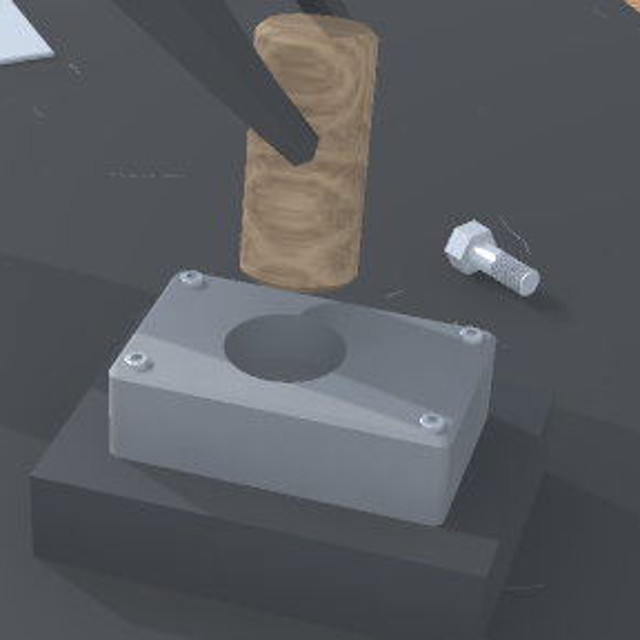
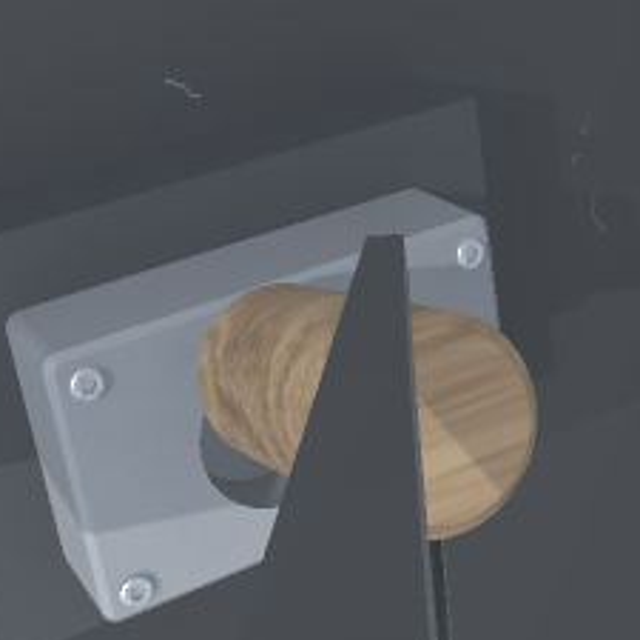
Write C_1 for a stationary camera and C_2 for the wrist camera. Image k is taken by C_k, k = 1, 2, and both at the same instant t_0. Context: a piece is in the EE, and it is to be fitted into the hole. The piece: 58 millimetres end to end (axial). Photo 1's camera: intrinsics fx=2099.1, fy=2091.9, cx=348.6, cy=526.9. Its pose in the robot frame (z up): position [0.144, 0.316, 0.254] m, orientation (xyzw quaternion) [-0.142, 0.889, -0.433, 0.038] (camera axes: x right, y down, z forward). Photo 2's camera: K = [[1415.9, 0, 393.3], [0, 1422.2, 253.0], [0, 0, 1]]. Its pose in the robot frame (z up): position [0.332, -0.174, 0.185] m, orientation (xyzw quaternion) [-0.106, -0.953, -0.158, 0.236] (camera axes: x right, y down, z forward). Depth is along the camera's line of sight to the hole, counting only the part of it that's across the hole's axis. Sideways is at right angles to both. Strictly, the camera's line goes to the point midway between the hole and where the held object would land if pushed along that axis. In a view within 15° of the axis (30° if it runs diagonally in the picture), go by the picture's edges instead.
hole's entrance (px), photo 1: (285, 347)
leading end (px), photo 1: (298, 276)
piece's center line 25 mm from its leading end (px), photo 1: (306, 170)
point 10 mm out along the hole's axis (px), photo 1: (286, 310)
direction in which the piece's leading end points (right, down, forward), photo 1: [-0.08, 0.90, 0.42]
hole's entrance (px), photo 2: (279, 428)
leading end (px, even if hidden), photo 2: (279, 370)
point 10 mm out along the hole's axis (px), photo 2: (306, 451)
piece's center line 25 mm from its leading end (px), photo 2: (339, 391)
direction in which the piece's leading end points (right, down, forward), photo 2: [-0.41, -0.04, 0.91]
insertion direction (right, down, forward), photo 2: [-0.48, -0.25, 0.84]
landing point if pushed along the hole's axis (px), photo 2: (253, 350)
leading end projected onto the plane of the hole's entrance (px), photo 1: (296, 312)
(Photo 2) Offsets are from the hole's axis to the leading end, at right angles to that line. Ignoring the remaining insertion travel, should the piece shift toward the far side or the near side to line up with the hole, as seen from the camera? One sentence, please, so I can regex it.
It should shift toward the far side.
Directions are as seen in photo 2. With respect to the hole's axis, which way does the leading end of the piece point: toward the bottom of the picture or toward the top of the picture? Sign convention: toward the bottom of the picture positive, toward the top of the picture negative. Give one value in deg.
6
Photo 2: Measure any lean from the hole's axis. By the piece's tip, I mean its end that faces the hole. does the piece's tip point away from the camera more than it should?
yes
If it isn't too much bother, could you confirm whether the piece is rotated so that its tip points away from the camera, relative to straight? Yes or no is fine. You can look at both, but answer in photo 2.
Yes
